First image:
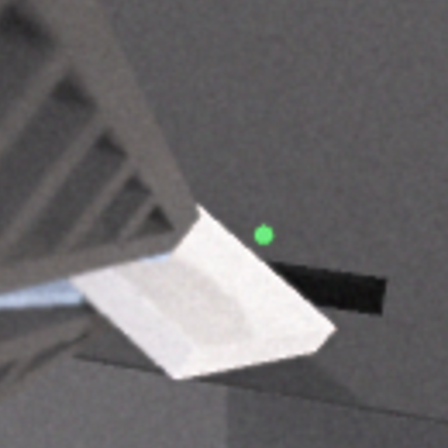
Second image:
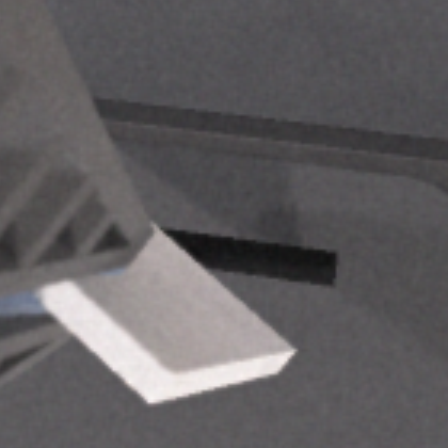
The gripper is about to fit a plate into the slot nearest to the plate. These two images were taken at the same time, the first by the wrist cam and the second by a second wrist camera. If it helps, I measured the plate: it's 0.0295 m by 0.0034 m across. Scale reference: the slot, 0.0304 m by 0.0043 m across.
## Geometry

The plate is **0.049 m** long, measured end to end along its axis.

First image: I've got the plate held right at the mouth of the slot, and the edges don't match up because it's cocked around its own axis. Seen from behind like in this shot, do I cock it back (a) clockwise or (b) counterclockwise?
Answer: b
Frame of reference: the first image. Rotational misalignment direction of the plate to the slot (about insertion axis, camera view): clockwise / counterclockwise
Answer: clockwise
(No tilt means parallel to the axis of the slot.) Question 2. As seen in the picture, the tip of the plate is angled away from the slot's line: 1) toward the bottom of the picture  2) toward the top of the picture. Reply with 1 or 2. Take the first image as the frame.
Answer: 2
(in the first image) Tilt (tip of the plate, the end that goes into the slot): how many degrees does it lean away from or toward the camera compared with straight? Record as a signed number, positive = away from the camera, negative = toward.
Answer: 5°
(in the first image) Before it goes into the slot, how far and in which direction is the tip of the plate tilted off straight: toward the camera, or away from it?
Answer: 5° away from the camera
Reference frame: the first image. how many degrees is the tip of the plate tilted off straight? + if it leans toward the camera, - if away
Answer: -5°
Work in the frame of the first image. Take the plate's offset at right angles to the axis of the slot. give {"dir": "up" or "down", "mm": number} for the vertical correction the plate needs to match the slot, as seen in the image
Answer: {"dir": "down", "mm": 1.9}
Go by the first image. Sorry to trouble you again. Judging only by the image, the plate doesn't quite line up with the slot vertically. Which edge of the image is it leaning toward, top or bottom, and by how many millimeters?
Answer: Top, 1.9 mm
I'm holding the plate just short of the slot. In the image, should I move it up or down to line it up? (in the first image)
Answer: down
